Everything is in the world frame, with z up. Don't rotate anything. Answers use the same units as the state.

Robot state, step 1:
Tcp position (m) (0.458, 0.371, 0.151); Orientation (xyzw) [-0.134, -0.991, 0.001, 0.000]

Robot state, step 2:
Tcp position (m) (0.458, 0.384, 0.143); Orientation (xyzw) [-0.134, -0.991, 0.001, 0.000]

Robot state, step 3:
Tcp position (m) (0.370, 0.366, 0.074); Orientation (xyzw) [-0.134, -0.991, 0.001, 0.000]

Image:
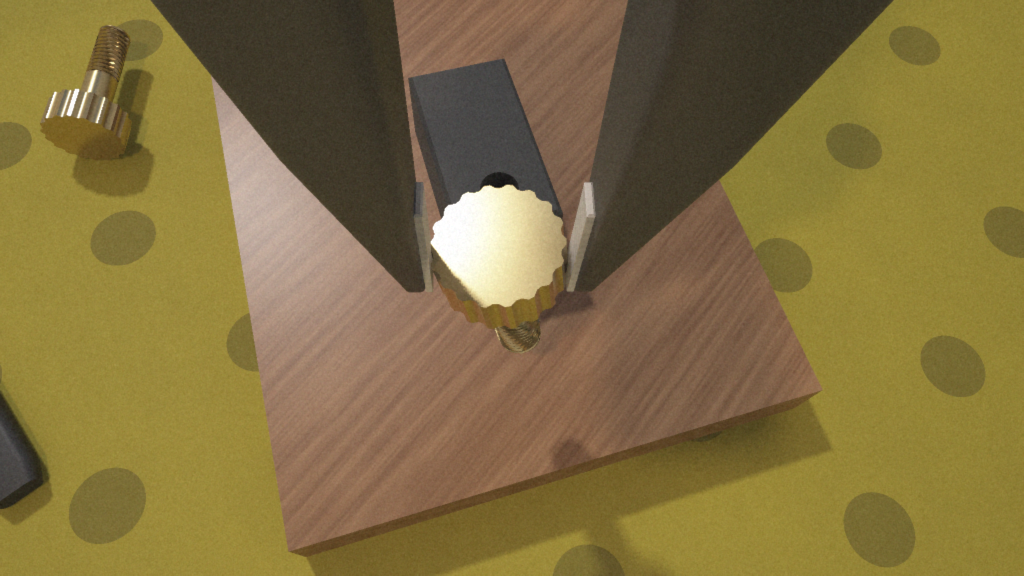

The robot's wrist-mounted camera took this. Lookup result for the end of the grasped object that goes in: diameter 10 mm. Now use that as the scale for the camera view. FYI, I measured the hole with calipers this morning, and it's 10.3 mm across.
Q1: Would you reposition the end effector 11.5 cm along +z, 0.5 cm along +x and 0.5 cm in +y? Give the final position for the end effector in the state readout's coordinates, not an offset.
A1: (0.375, 0.371, 0.189)
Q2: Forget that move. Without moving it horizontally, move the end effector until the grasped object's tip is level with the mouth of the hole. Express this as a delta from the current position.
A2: (0.000, 0.000, -0.007)
